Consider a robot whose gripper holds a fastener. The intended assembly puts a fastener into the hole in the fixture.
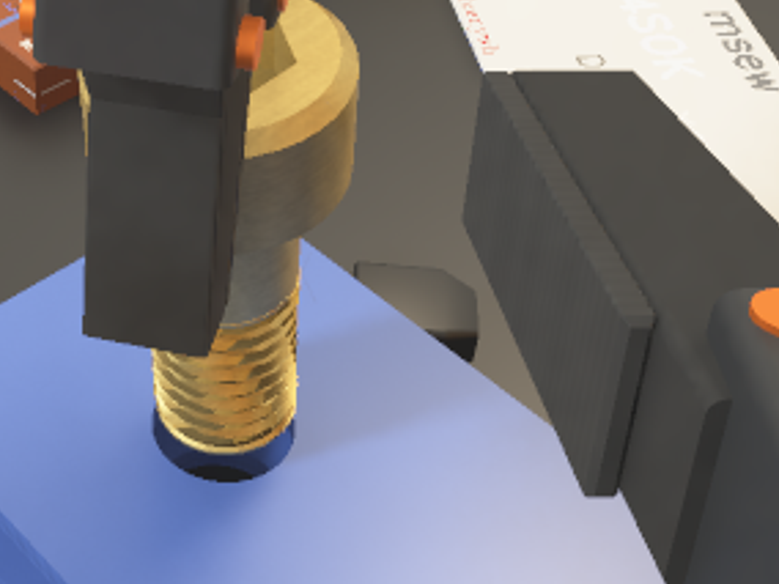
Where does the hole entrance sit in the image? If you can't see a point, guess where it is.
[223, 424]
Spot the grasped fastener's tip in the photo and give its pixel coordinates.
[224, 400]
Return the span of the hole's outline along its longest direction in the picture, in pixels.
144 px
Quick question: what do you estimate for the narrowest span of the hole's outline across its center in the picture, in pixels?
111 px
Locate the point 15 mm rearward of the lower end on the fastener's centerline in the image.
[223, 331]
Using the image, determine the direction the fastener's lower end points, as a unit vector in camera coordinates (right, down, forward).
[0.08, 0.70, 0.71]
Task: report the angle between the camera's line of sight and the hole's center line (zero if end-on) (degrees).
39.5°
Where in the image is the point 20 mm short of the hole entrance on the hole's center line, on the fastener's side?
[230, 328]
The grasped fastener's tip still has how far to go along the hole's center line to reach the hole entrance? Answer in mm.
5.4 mm
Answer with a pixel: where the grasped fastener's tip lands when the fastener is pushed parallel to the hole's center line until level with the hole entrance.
[223, 425]
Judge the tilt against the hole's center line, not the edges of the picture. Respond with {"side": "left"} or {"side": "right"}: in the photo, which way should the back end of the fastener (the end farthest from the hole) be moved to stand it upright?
{"side": "right"}
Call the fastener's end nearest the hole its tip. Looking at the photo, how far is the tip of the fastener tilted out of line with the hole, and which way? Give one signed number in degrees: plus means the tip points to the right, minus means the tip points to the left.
3.2°
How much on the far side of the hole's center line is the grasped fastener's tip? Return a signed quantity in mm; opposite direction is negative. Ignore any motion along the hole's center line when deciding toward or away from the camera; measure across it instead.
-0.1
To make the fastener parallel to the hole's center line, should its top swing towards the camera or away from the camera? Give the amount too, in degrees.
away, 3.3°
